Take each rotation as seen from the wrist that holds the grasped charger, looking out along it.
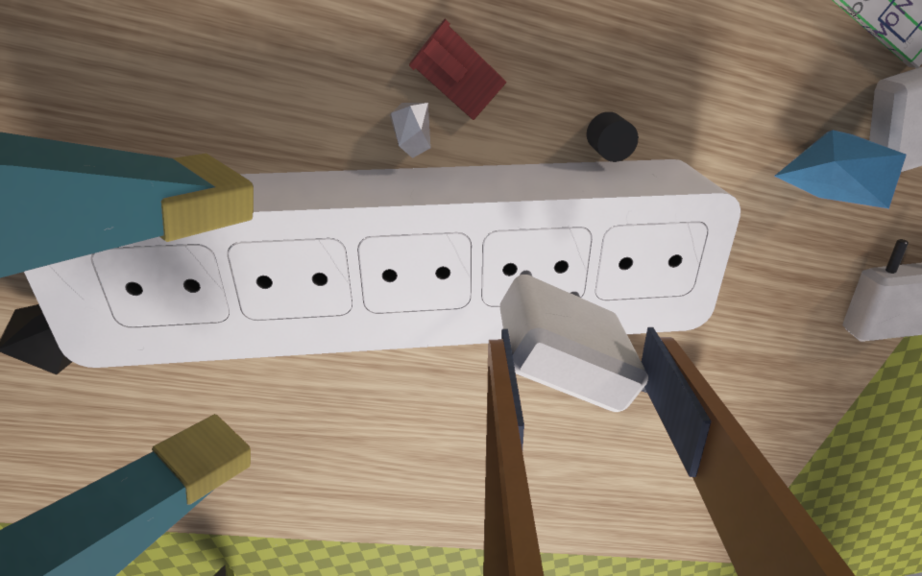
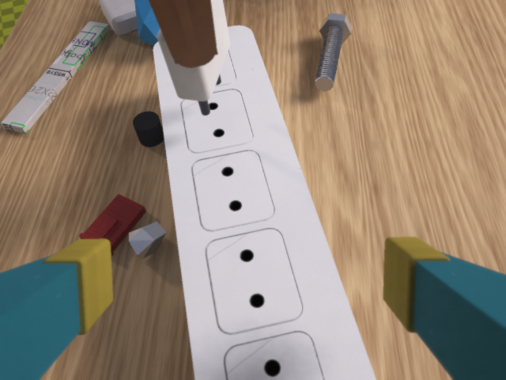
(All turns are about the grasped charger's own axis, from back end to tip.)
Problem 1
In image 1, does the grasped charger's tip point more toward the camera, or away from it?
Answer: Away
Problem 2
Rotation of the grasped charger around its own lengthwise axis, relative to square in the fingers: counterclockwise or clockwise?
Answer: Clockwise
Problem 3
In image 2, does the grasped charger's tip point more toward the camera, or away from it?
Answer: Away
